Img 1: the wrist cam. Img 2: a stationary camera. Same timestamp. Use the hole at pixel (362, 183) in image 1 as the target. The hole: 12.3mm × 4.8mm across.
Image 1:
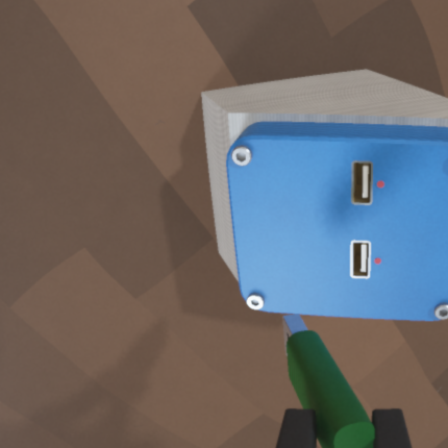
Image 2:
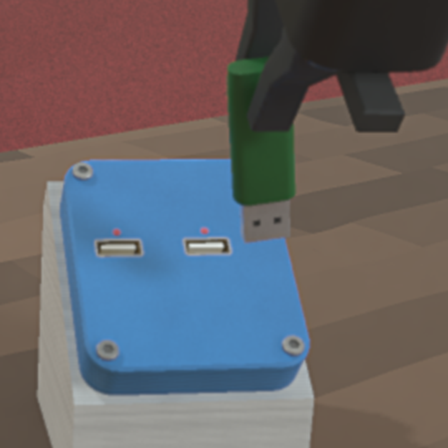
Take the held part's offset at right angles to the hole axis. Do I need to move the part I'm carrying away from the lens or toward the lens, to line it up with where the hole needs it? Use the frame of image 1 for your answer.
I need to move it toward the lens.
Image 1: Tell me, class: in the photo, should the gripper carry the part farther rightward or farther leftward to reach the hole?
It should carry it farther rightward.
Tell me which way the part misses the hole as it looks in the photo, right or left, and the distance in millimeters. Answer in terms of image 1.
Left, 10 millimeters
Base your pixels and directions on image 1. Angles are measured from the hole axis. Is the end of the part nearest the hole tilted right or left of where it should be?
left
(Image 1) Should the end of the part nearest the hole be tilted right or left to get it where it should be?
right
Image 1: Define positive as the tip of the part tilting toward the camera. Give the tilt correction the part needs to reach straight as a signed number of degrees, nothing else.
15.2
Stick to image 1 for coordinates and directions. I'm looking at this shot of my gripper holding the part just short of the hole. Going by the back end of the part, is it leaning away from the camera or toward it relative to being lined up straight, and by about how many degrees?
Toward the camera, 15.2°
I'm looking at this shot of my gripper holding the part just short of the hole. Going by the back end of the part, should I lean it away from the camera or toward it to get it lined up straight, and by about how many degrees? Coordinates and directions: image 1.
Away from the camera, 15.2°
